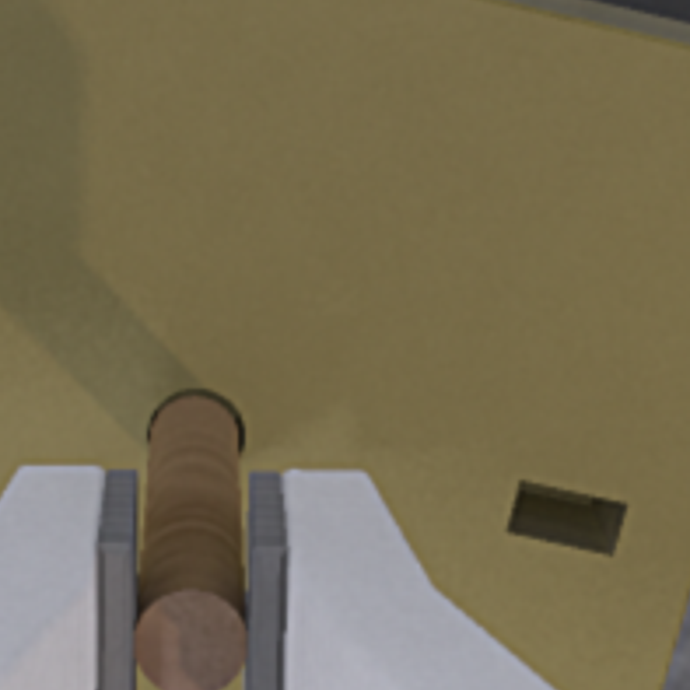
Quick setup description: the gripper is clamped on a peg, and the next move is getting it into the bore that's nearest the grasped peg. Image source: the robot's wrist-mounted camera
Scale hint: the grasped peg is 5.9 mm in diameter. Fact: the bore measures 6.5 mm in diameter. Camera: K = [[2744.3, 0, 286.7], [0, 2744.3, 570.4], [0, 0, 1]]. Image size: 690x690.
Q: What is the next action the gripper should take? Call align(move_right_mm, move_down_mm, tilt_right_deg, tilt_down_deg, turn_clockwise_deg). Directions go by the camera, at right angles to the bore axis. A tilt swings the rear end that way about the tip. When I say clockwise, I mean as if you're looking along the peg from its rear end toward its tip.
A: align(0.2, -0.2, 0, 0, 0)

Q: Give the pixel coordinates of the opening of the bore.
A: [196, 435]

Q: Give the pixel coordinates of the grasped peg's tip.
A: [194, 439]

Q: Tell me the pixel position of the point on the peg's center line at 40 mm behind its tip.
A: [191, 629]

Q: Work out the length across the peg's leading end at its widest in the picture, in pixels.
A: 89 px

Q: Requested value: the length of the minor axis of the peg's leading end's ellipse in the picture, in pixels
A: 85 px

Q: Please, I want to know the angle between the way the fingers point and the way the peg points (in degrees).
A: 0.0°

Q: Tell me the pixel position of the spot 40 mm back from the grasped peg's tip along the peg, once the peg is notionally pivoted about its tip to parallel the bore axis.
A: [184, 635]

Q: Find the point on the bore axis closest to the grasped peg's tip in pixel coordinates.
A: [196, 436]

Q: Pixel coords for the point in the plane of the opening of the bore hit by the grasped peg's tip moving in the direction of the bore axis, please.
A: [194, 439]
